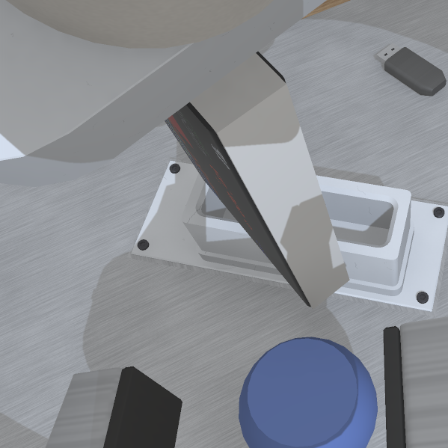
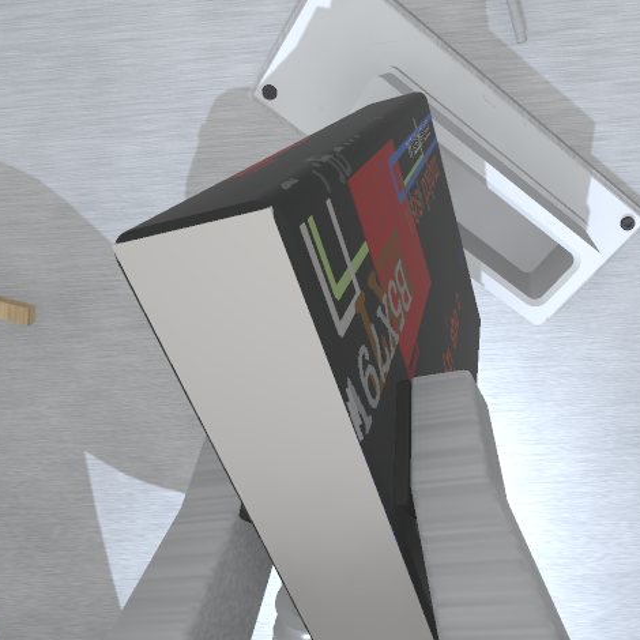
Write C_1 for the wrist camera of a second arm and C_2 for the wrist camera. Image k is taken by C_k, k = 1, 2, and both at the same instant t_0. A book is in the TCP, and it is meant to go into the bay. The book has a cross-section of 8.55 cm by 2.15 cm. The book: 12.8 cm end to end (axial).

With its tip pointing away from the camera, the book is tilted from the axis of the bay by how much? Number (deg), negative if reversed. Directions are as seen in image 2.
-1.3
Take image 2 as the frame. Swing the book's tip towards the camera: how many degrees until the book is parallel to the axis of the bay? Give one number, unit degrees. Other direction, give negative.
-1.3
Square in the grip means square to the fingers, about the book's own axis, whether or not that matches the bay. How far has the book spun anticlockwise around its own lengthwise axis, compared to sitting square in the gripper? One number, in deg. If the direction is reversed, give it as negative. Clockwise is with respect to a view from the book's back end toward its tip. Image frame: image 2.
-1.1
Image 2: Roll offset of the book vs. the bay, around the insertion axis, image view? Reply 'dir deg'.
cw 38.3
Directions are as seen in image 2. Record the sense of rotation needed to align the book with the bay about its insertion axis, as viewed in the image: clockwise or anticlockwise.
anticlockwise
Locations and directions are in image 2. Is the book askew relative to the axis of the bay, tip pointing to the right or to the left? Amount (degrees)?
2.9° right
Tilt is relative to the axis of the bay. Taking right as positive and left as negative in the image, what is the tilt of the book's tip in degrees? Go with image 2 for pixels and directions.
2.9°
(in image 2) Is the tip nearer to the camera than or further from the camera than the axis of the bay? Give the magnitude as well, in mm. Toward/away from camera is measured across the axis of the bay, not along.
6.0 mm further
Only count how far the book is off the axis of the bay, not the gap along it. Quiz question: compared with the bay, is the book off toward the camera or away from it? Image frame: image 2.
Away from it
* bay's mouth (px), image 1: [295, 206]
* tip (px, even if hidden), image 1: [272, 225]
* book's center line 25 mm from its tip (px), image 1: [258, 198]
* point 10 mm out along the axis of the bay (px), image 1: [292, 194]
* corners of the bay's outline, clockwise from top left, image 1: [213, 170], [395, 200], [385, 244], [197, 211]
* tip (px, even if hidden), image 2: [426, 224]
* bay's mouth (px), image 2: [463, 211]
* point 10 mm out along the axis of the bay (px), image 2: [463, 219]
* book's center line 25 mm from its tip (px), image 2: [416, 249]
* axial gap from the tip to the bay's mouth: 0.9 mm
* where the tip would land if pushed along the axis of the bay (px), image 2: [426, 223]
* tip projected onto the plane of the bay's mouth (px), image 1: [272, 226]
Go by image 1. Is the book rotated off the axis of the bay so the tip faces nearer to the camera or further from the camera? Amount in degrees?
1.3° further
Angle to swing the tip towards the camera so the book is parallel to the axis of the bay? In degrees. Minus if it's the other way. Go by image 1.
+1.3
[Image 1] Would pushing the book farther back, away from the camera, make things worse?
No
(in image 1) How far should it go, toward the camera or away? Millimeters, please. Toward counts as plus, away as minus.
-5.8 mm
